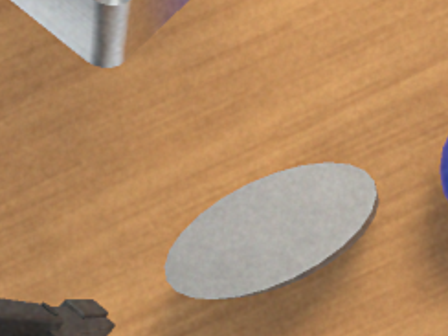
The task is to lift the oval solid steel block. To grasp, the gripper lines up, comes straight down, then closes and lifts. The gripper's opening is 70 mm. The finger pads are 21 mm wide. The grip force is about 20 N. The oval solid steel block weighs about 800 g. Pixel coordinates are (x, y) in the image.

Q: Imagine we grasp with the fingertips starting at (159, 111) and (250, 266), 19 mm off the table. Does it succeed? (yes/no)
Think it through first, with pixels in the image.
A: Way in: a finger hits the oval solid steel block at (271, 252).
Answer: no
